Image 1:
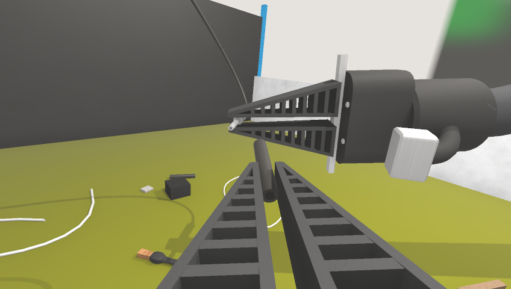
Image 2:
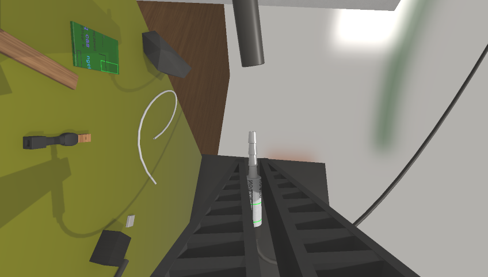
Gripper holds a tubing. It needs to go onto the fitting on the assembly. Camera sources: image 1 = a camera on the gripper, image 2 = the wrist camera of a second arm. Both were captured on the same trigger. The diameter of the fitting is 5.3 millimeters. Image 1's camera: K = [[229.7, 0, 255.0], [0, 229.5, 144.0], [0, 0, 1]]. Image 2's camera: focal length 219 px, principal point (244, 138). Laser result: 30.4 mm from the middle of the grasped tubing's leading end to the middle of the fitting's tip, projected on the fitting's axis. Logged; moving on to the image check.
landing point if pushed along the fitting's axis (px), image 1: (265, 131)
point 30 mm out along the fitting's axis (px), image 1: (220, 140)
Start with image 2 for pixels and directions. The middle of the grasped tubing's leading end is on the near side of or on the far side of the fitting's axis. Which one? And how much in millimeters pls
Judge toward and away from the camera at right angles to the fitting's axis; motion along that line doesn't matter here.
near side, 30.3 mm
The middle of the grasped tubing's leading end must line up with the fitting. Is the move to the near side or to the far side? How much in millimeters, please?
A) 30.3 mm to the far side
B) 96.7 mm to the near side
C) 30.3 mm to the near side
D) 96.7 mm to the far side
A
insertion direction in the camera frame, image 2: [0.02, 0.99, 0.13]
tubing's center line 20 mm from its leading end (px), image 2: (246, 10)
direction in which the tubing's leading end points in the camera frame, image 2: [0.15, 0.92, 0.37]
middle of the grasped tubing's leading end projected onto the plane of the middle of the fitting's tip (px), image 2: (254, 138)
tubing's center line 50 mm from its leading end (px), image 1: (268, 190)
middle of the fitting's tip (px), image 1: (230, 128)
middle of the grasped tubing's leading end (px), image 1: (259, 144)
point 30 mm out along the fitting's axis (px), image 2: (252, 77)
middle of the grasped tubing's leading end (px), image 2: (253, 65)
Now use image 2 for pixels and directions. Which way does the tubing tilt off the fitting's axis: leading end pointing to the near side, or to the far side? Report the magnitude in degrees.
far side, 15°
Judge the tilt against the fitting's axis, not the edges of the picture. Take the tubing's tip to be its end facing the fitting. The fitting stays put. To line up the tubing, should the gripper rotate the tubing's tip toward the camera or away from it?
Rotate the tip 15° toward the camera.
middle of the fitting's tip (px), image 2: (252, 131)
